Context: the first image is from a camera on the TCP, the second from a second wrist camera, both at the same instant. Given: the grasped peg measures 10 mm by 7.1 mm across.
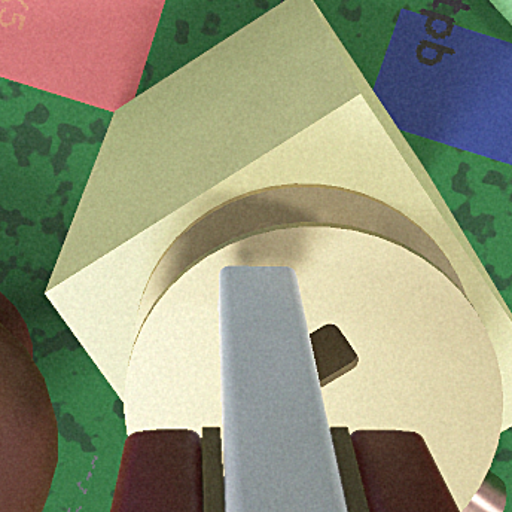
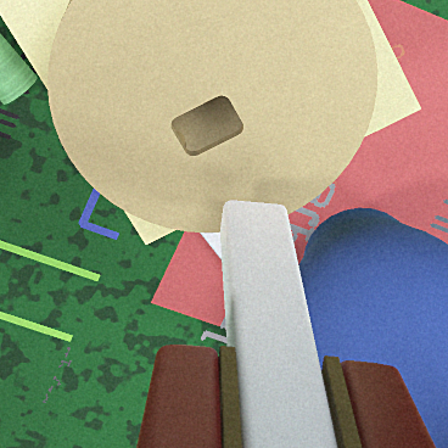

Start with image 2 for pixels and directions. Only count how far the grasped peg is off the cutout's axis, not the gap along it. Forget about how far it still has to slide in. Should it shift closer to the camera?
Yes
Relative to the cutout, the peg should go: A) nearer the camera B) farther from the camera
A
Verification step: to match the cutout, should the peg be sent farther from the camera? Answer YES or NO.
NO
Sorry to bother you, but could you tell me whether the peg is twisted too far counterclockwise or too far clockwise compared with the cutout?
Clockwise
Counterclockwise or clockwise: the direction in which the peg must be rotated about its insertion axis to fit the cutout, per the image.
counterclockwise
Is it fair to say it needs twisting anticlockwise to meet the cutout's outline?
Yes
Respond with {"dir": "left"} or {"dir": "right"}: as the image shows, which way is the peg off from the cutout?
{"dir": "right"}
